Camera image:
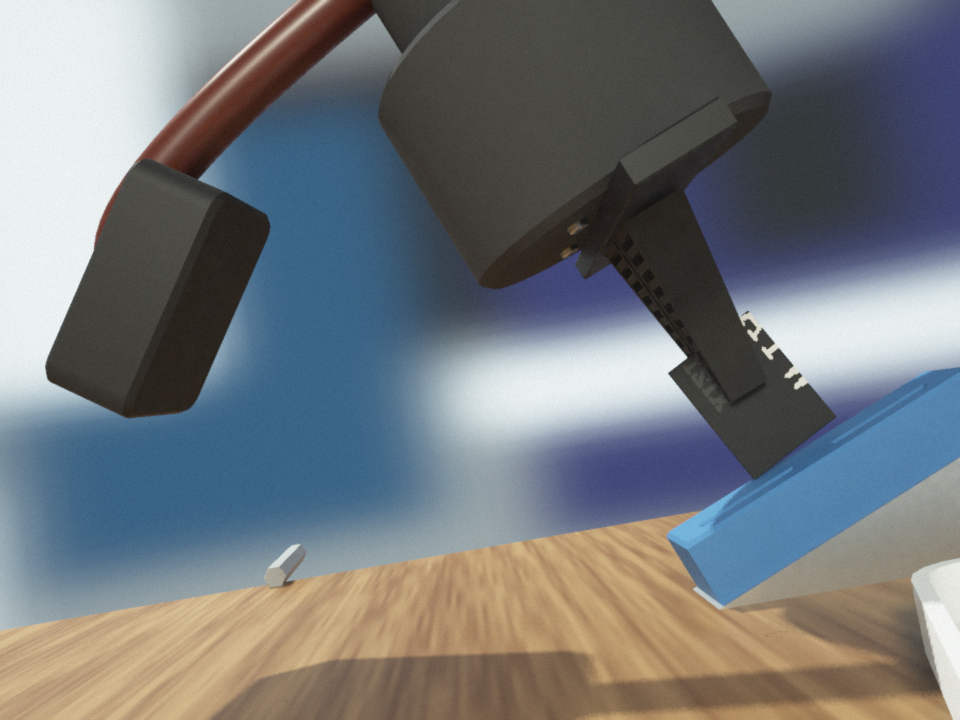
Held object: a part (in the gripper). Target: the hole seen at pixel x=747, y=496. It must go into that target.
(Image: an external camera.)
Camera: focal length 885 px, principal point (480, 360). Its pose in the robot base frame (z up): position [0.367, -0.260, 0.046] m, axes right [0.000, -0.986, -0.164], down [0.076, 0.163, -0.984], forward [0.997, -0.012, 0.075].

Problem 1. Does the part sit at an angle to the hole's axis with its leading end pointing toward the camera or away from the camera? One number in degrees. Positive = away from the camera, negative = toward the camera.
-2

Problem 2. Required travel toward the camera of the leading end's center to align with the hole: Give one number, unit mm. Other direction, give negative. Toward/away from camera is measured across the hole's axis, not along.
+13

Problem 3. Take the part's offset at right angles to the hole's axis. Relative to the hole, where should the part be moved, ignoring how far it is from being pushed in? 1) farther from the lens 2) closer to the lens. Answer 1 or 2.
2

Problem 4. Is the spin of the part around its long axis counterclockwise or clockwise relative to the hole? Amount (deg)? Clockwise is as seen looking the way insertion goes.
3° clockwise

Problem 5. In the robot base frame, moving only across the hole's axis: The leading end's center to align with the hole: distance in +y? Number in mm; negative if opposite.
+16

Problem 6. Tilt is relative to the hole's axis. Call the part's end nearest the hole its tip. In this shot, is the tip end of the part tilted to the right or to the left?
It's tilted to the right.

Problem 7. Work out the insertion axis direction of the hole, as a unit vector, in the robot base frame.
[0.00, -0.38, -0.93]

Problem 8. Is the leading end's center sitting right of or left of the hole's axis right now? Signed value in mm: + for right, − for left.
+15

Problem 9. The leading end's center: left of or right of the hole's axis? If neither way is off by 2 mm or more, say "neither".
Right
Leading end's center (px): (794, 448)
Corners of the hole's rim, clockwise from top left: (700, 524), (791, 467), (794, 468), (702, 525)
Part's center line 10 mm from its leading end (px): (767, 414)
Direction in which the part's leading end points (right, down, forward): [0.61, 0.78, -0.12]
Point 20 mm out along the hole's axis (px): (699, 419)
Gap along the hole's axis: 2 mm
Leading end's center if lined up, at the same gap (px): (743, 490)
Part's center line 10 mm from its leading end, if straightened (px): (771, 412)
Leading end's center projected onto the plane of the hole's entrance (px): (798, 453)
